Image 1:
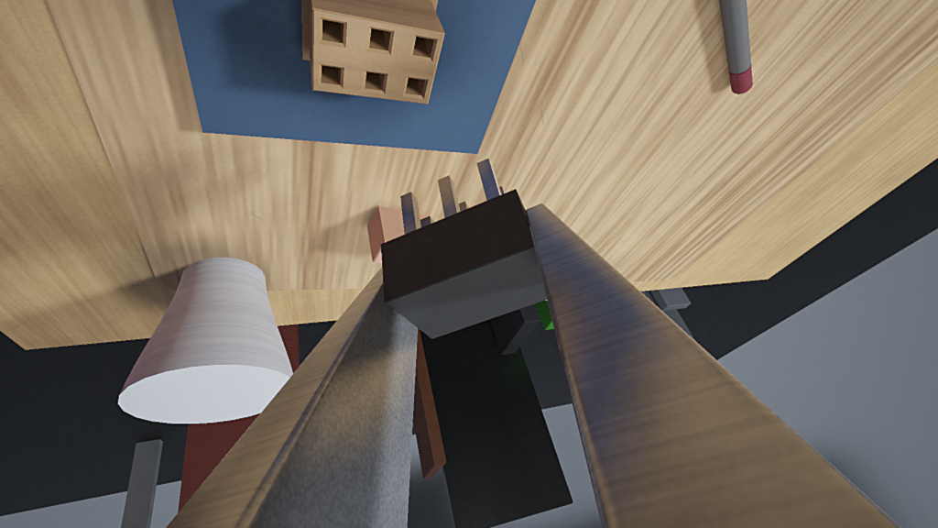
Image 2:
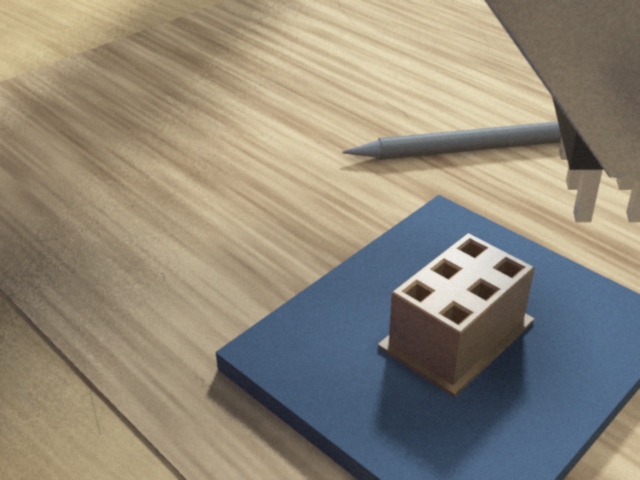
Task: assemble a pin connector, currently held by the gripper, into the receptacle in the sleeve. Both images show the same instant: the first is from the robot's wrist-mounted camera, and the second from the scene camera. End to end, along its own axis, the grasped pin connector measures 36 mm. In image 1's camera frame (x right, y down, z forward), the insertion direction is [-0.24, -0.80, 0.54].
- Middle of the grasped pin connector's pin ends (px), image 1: (454, 194)
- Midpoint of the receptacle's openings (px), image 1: (377, 62)
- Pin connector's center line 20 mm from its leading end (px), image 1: (465, 247)
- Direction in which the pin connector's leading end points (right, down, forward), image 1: [-0.17, -0.80, 0.57]
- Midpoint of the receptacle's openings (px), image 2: (464, 278)
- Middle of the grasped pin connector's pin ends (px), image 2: (599, 185)
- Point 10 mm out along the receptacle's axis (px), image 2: (468, 249)
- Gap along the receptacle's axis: 29.2 mm
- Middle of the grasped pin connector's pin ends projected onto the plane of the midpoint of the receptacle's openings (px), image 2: (576, 275)
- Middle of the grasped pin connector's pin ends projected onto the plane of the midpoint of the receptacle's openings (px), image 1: (434, 132)
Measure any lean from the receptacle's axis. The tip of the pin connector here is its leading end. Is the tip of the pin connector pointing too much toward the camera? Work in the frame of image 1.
No
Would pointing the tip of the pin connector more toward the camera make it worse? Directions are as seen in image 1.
No
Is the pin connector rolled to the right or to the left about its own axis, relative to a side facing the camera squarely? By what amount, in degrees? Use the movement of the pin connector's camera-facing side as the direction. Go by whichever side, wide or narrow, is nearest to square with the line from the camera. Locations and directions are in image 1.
15.0° left
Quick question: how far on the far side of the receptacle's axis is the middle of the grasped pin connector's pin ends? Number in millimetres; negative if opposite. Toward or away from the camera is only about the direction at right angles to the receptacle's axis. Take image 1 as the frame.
27.9
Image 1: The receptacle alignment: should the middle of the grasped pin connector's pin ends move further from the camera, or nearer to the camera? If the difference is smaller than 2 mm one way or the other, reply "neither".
Nearer
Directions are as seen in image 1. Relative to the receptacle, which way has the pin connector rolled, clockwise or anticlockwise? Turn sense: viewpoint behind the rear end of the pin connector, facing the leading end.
Anticlockwise
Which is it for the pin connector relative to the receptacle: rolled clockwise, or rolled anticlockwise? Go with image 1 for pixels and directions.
Anticlockwise
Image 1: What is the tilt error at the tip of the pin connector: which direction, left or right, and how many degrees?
Right, 4.1°
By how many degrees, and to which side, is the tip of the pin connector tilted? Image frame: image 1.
4.1° to the right
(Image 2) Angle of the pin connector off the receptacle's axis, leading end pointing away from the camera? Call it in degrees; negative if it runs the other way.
4.1
